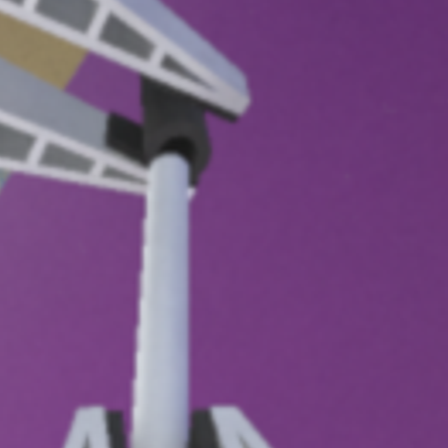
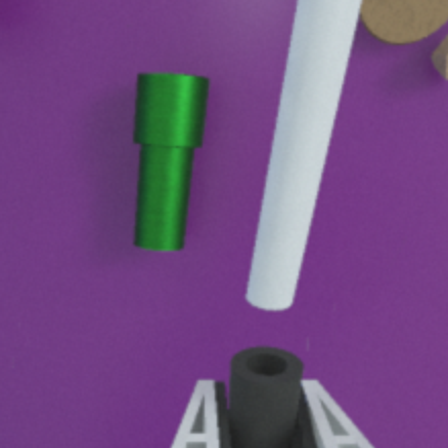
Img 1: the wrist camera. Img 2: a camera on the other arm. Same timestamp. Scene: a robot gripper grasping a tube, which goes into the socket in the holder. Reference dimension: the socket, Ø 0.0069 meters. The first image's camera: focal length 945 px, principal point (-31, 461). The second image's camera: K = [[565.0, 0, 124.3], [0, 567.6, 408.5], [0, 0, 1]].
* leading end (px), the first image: (168, 173)
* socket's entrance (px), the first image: (178, 154)
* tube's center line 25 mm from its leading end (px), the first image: (166, 254)
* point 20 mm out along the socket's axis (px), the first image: (184, 205)
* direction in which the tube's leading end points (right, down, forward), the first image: [0.16, -0.70, 0.69]
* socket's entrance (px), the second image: (266, 364)
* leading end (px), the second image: (269, 299)
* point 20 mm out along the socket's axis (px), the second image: (279, 246)
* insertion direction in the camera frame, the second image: [0.06, 0.81, 0.59]
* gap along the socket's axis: 13.3 mm
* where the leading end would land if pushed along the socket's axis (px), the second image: (261, 375)
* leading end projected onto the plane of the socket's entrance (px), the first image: (165, 140)
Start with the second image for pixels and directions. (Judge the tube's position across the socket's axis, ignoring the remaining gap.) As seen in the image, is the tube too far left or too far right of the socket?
Too far left
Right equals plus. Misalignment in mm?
-0.7 mm
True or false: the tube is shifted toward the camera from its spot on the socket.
True
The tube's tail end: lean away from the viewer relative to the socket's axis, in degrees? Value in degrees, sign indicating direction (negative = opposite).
-1
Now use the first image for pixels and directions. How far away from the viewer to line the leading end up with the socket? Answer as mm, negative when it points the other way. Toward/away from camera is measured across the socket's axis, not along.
3.0
